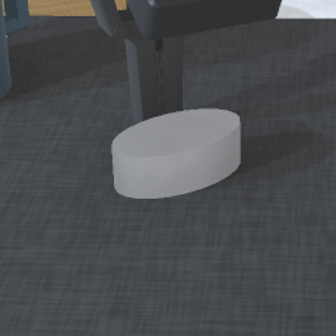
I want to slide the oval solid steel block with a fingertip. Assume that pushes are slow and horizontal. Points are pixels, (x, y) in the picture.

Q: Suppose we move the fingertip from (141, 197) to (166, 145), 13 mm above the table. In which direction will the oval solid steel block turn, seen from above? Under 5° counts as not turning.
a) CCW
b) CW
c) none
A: b
